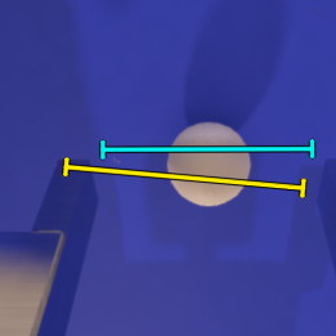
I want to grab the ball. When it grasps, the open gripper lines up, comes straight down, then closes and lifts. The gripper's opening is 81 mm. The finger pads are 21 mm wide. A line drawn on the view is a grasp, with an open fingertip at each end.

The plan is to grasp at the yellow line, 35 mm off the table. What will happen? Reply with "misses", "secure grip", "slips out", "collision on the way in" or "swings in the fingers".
misses
